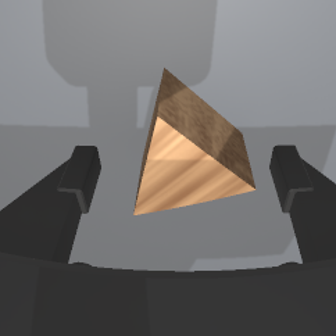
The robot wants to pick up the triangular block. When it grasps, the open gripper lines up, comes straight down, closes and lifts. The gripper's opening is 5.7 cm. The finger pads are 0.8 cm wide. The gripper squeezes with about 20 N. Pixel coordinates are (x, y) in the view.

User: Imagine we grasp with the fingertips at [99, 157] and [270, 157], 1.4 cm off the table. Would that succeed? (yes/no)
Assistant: yes
